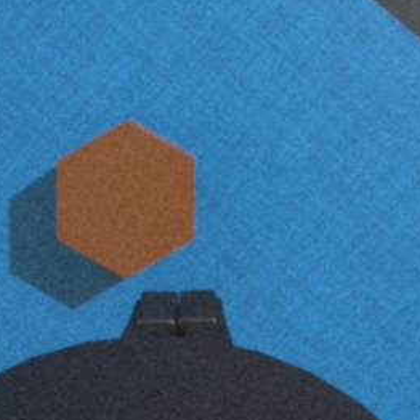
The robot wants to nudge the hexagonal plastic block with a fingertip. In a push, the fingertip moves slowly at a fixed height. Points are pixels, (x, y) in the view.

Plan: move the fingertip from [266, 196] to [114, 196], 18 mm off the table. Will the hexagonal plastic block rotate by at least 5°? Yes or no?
No

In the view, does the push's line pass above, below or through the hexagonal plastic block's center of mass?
Through it

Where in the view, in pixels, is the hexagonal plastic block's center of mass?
[129, 195]

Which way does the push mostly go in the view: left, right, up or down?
left
